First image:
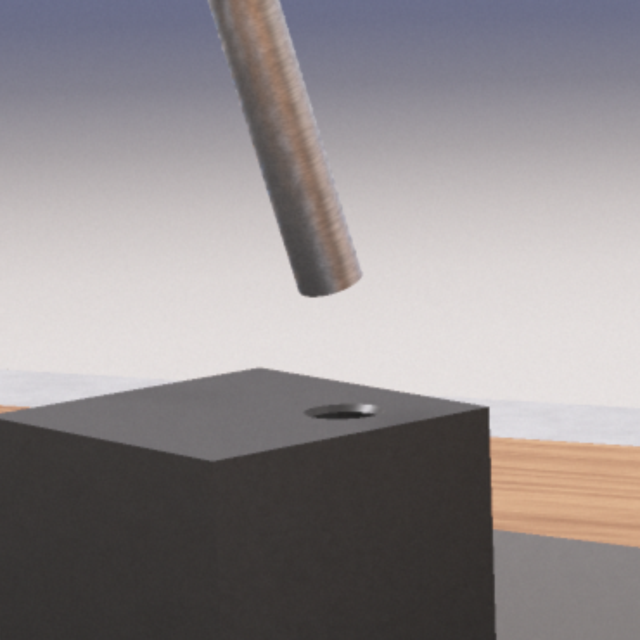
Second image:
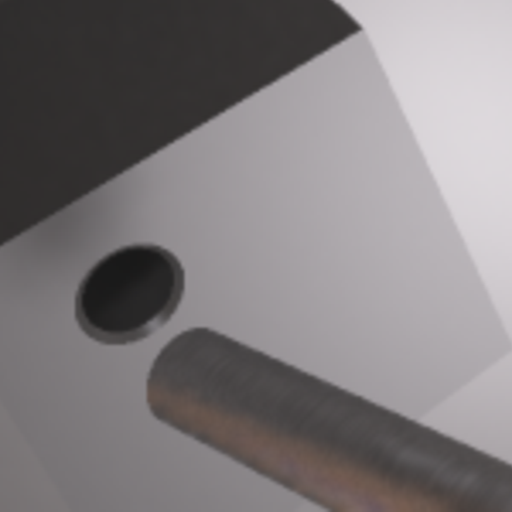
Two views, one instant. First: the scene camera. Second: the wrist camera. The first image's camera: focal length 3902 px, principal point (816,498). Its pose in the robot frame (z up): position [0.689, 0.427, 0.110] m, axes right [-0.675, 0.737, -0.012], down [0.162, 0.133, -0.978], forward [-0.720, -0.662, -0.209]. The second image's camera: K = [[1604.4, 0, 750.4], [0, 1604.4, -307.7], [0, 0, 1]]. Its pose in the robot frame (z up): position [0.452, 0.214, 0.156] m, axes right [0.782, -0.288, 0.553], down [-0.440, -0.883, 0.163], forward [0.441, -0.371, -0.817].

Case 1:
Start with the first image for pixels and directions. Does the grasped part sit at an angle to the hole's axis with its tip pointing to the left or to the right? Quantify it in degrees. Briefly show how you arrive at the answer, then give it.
Tip at (330,282)
20 mm back along its center line: (271,89)
If it were straight, that would be at (322,72)
The difference has a component of 51.6 px to the left
At about 10.77 px/mm, that's 51.6 / 10.77 = 4.8 mm
Its rear end leans asin(4.8 / 20) = 14° that way, so its tip points to the right
So: Right, 14 degrees

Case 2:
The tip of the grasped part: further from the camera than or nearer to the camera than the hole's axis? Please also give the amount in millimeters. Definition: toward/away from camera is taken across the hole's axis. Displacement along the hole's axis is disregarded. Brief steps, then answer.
The first image: tip at (330,282), hole at (344,411)
The second image: tip at (188,375), hole at (130,294)
Let g be the gap along the axis, d the offset away from the first image's camera, and s the offset to the right in the first image
s ≈ -0.8 mm
In the first image it looks 12.4 mm out along the axis: 0.98 g + 0.18 d = 12.4
In the second image it looks 0.9 mm across the axis (right is positive): -0.61 d - 0.79 s = 0.9
Solving: g = 12.7 mm, d = -0.4 mm
So: Nearer, 0.4 mm

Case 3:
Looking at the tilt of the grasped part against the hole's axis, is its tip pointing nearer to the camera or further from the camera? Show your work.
If it were straight, the grasped part would be seen about 81° from end-on
It's seen about 69° from end-on
Its rear end leans 81 - 69 = 12° nearer to the camera, so its tip points further from the camera
So: Further
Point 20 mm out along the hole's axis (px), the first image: (336,204)
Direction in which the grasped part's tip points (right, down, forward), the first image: [0.22, 0.87, 0.44]
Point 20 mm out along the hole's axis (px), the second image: (204,441)
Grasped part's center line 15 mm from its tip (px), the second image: (321,441)
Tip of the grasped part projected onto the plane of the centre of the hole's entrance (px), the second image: (143,289)
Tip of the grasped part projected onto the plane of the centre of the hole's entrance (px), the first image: (335,412)

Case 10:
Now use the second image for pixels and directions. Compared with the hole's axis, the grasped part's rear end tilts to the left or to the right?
Right
